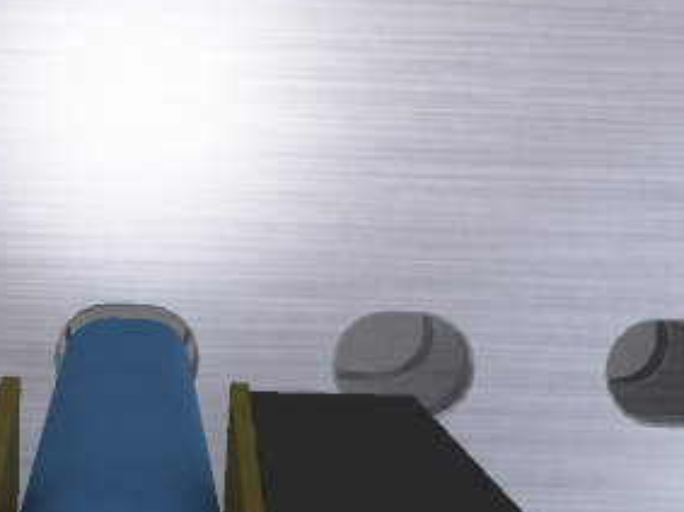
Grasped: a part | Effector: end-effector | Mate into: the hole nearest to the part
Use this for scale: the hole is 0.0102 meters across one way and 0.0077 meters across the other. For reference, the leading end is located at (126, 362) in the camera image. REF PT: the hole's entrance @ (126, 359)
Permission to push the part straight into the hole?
Yes. It's lined up and straight, so guide it straight in.
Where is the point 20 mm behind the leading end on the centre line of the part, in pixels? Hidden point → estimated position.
(124, 425)
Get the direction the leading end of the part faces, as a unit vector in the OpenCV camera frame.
[-0.04, 0.02, 1.00]
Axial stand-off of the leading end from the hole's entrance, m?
Hard to tell from nearly end-on: about 0.000 to 0.011 m. A side view would help.
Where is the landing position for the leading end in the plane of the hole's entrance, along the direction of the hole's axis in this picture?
(126, 356)
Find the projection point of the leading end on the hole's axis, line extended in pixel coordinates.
(126, 365)
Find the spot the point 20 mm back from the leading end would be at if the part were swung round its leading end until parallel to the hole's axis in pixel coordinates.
(124, 425)
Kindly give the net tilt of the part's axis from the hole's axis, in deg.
0
